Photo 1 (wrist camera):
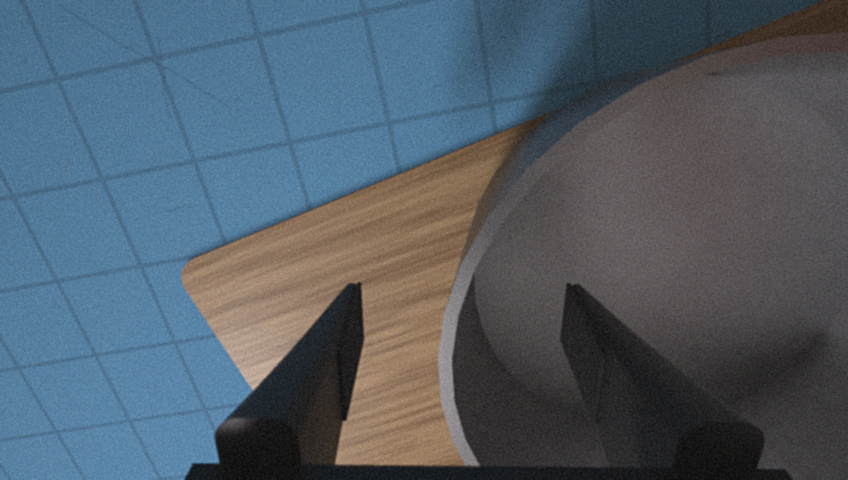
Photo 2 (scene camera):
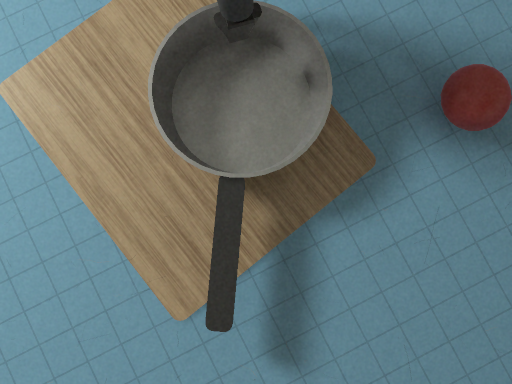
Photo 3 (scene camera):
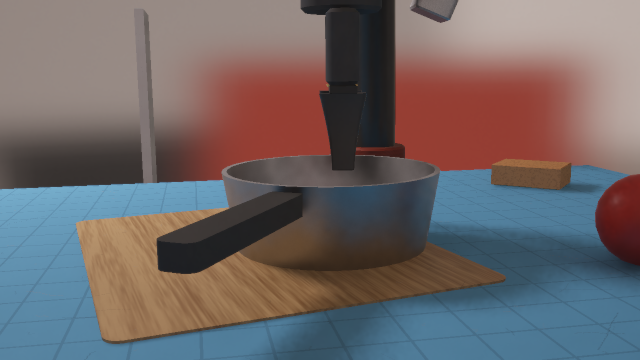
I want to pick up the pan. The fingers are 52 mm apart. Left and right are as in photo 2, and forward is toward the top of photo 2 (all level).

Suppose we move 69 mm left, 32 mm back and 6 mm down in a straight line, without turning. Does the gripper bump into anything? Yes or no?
Yes
